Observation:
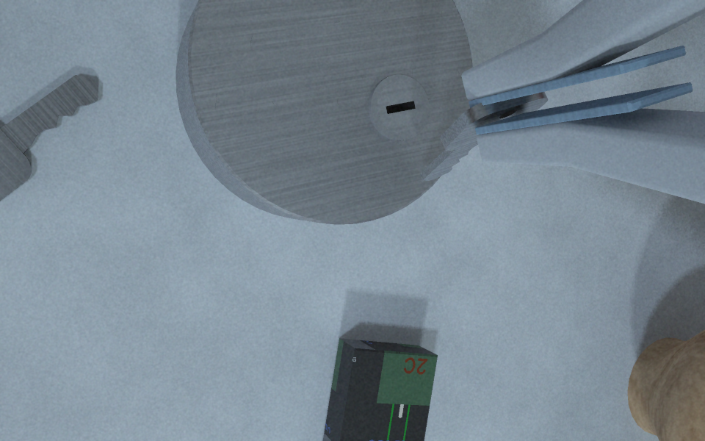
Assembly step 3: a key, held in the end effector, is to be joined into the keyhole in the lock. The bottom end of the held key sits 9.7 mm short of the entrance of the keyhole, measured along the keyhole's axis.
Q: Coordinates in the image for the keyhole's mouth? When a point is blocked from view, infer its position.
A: (400, 107)

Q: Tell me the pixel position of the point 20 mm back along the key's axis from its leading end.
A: (460, 149)

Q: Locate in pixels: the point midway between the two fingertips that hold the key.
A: (497, 110)

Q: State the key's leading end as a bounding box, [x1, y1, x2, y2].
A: [425, 171, 436, 180]

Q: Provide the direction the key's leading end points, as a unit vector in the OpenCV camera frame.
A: [-0.24, 0.27, 0.93]

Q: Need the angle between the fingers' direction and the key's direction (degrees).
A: 19.2°

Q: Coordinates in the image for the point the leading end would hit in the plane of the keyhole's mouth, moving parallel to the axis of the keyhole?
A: (415, 176)

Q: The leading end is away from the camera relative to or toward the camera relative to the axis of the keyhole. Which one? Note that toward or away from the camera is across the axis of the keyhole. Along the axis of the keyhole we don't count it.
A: away

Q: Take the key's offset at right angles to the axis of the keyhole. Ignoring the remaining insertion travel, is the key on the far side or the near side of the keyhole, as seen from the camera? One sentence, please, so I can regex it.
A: It is on the far side.

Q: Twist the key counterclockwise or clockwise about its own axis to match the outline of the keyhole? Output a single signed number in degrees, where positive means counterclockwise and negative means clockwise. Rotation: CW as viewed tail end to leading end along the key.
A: -3.9

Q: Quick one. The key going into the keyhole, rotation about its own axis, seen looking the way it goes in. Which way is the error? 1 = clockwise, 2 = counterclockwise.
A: 2

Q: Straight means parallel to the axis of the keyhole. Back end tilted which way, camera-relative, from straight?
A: Toward the camera.

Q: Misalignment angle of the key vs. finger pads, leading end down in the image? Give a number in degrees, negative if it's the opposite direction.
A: 19.2

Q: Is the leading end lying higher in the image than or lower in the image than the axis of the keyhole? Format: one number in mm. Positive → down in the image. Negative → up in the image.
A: 20.5

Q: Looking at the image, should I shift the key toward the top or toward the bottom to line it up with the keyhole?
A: Shift it toward the top of the image.

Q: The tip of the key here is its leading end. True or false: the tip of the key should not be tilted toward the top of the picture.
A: False
